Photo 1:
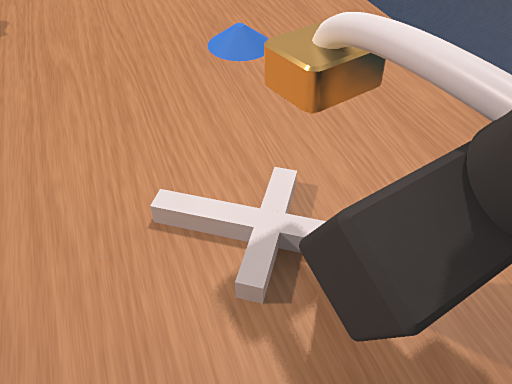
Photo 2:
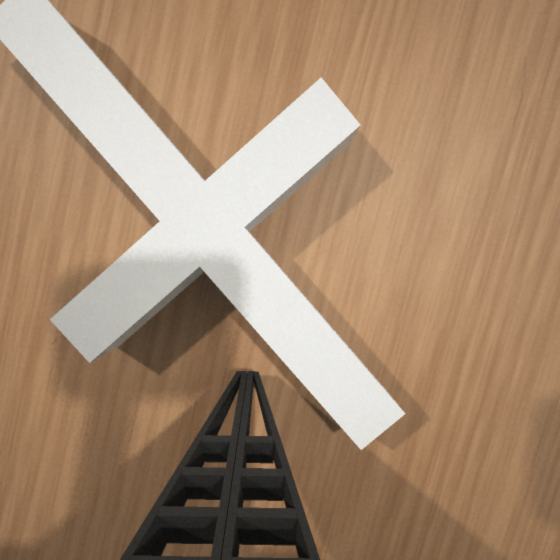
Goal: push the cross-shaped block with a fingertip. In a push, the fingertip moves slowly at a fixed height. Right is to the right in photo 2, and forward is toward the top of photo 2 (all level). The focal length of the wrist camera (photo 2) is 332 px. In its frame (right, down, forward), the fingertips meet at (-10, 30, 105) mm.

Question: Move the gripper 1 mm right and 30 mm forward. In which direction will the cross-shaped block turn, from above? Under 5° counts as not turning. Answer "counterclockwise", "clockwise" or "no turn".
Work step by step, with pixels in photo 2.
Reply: The push goes from (247, 375) to (251, 281).
In photo 2, it goes mostly up.
The center of mass is at (208, 227).
The push's line passes right of the center of mass.
Pushing up, right of the center of mass, turns it counterclockwise.
Answer: counterclockwise
